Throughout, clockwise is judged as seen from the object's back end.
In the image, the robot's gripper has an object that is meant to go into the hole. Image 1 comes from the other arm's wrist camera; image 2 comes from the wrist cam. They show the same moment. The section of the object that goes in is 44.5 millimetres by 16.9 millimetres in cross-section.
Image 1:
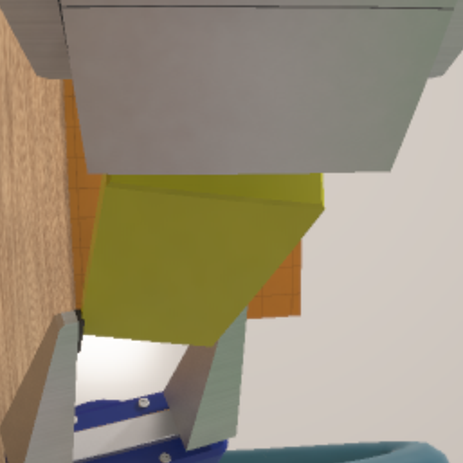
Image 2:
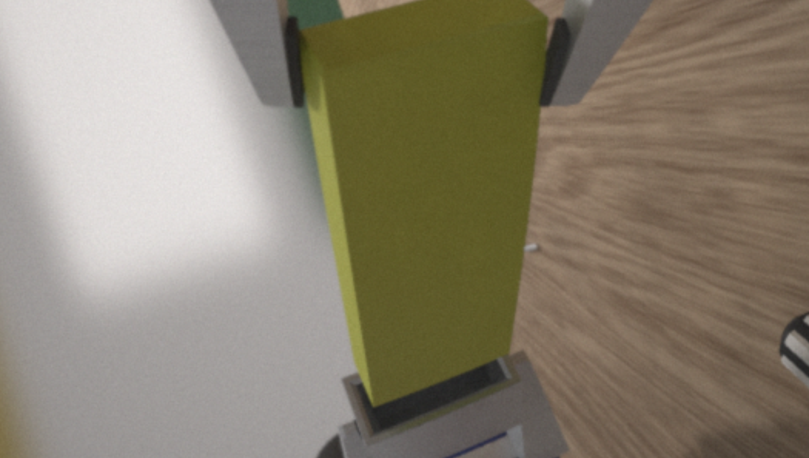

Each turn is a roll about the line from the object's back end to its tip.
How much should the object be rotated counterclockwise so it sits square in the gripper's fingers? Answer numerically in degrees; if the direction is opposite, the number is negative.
-20
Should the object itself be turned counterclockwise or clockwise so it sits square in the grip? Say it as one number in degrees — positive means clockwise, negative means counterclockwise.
20
